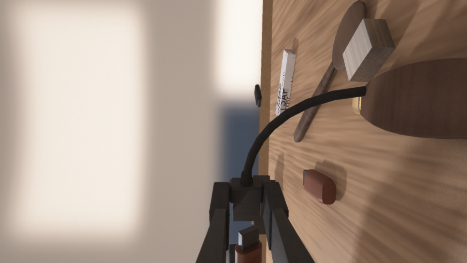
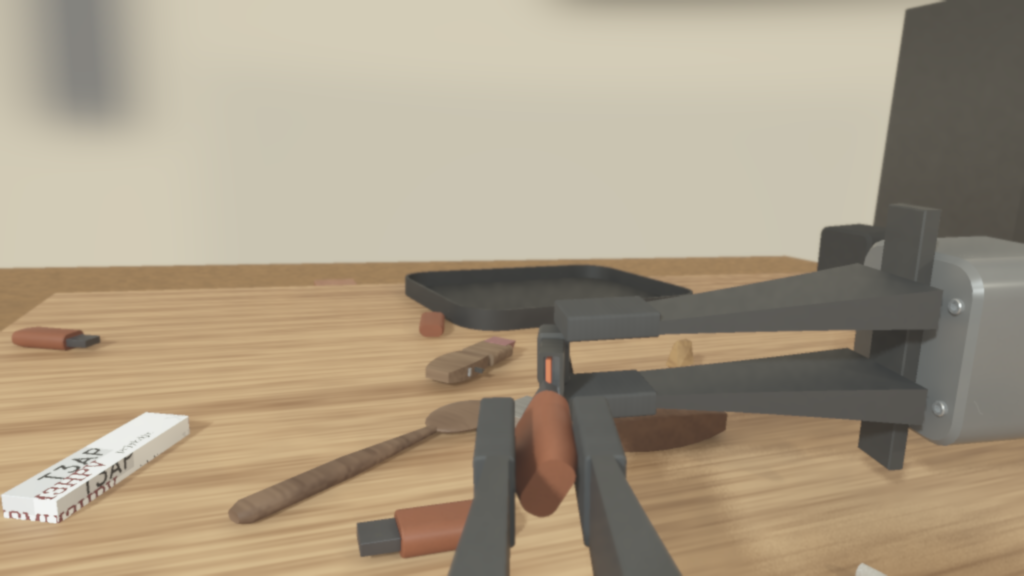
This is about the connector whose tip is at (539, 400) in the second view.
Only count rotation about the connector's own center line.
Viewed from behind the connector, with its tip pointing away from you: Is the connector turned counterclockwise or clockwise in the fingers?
Clockwise

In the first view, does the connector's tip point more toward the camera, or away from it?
Toward

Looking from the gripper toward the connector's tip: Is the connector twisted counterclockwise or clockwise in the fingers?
Clockwise
